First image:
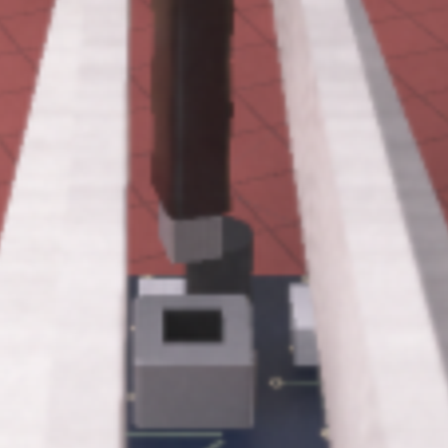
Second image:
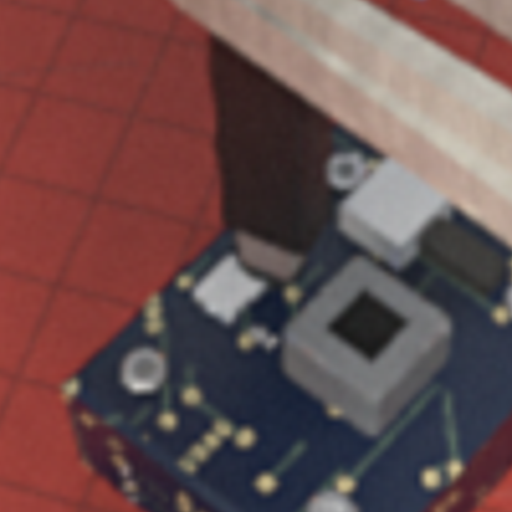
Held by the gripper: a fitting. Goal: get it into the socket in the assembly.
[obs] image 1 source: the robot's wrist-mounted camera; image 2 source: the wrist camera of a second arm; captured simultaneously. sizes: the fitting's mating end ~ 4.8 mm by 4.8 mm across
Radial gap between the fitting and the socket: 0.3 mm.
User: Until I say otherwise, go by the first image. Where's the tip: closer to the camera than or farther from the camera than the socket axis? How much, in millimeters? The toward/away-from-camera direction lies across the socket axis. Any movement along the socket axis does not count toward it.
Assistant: Farther, 10.2 mm

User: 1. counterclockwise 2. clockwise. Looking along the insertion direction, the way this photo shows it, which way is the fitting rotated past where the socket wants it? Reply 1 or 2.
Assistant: 1

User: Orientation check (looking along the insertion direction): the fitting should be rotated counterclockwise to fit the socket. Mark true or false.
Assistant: False

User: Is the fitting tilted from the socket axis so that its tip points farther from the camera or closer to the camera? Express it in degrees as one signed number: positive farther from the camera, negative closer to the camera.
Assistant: 0
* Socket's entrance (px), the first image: (193,326)
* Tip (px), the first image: (189,248)
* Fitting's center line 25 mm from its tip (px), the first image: (191,10)
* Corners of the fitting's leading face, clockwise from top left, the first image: (158,238), (207,231), (221,258), (171,265)
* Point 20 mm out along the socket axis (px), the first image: (195,131)
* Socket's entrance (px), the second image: (367,325)
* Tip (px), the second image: (277,250)
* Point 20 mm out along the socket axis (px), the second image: (372,195)
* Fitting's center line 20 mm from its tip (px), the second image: (272,115)
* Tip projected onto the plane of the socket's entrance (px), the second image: (277,261)
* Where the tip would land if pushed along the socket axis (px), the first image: (189,264)
